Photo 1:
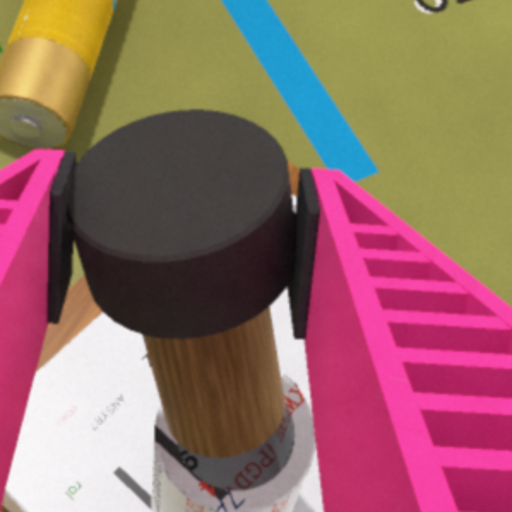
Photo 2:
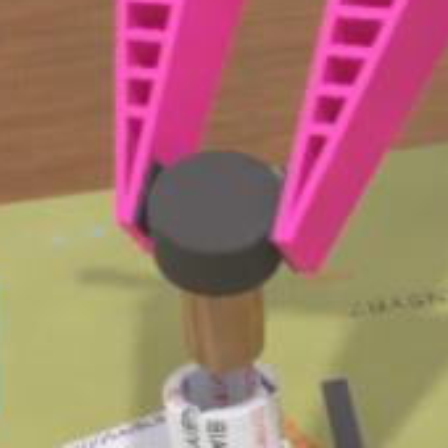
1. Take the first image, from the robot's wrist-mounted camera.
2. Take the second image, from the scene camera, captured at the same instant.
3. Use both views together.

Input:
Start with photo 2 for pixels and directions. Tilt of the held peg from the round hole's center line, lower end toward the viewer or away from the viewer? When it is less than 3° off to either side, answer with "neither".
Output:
away
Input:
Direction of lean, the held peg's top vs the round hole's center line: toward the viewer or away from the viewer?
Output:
toward
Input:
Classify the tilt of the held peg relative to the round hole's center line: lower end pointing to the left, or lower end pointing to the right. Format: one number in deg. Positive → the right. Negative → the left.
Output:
-3
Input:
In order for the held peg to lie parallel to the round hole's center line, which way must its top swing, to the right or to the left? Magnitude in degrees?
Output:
left, 3°
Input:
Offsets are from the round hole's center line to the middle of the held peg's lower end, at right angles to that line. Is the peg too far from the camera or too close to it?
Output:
Too close to the camera, by 0.8 mm.
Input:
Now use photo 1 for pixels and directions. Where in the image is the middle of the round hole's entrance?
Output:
[235, 432]
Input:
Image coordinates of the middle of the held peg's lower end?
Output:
[224, 407]
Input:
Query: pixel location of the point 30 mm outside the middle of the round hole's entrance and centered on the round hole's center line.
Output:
[252, 356]
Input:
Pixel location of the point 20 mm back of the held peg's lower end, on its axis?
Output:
[204, 315]
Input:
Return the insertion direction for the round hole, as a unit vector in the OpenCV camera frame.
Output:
[-0.06, 0.50, 0.86]
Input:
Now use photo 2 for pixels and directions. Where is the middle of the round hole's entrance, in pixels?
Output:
[219, 385]
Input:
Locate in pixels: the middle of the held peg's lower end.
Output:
[224, 340]
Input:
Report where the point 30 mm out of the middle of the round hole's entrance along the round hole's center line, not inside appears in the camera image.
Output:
[203, 265]
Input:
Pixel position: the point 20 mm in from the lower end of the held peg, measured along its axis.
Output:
[221, 280]
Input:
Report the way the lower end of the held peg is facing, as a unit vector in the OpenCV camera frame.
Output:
[0.02, 0.52, 0.85]
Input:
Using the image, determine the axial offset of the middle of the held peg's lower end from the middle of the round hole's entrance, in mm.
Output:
11.7 mm
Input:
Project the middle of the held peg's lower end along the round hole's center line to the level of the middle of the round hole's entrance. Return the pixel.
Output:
[230, 385]
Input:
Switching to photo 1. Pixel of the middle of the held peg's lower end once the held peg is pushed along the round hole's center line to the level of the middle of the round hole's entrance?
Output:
[220, 433]
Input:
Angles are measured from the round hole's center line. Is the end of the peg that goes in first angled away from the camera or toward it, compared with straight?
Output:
toward
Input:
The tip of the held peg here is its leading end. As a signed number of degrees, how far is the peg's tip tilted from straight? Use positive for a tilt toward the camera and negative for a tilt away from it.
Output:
+15°
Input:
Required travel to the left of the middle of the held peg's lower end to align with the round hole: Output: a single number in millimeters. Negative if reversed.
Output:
-2.3
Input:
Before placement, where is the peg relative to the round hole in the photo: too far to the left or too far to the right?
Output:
It's too far to the left.
